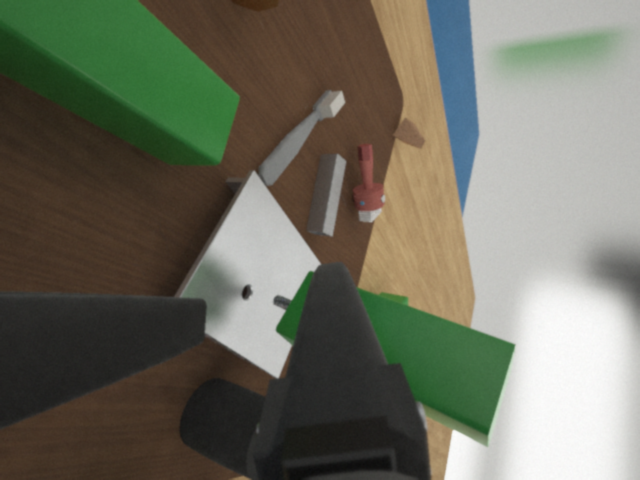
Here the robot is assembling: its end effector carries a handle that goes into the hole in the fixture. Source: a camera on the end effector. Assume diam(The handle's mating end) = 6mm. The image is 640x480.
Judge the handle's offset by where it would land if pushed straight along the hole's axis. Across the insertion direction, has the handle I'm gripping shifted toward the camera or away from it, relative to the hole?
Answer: It has shifted away from the camera.
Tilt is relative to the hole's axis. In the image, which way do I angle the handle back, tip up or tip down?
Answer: Tip down
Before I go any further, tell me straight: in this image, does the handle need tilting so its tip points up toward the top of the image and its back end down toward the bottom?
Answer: No
